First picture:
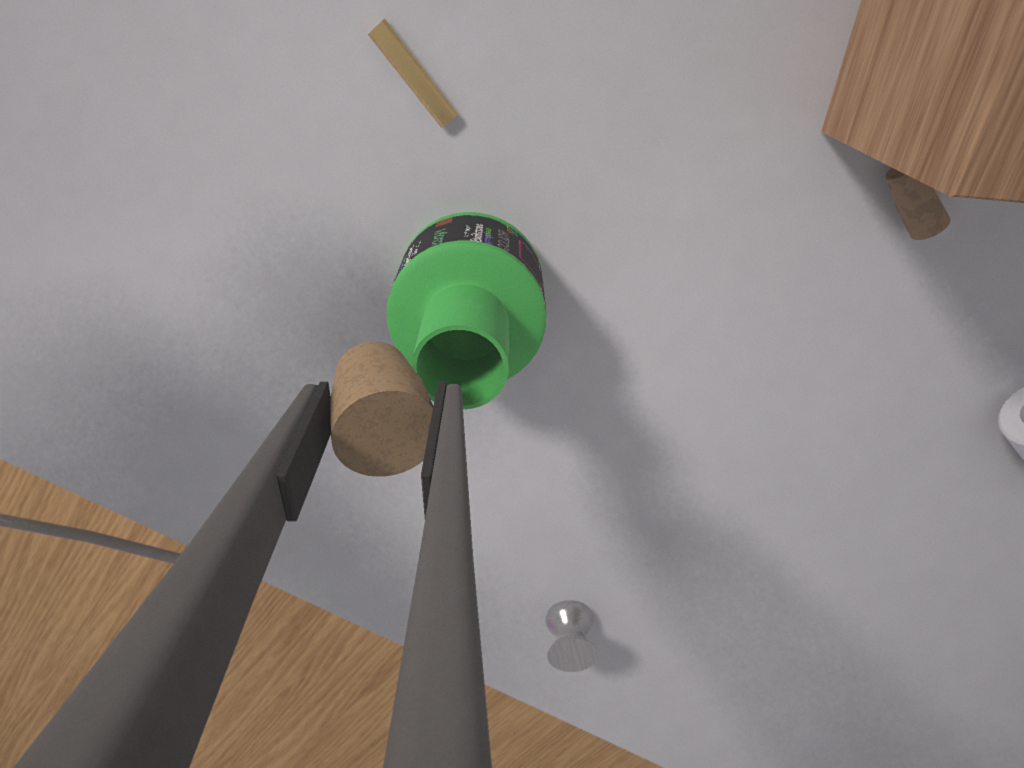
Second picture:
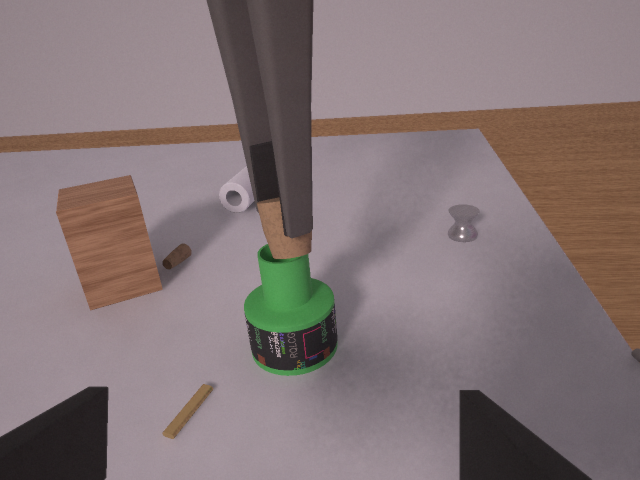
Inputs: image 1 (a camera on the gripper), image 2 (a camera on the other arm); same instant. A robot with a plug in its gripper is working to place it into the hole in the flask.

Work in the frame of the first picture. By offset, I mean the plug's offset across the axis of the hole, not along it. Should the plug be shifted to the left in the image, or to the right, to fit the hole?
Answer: It should be shifted to the right.
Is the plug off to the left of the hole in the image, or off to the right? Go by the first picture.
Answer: It's off to the left.
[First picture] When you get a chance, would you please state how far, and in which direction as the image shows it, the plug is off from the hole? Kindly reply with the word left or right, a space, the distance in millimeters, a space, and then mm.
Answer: left 23.7 mm
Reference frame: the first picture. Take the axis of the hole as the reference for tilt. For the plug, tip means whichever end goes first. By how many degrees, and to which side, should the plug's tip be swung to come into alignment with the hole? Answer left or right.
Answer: 17.2 degrees, right
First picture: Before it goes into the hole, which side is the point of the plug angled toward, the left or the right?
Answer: It's angled toward the left.
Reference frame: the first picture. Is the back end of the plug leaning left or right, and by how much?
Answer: Right, 17.2°
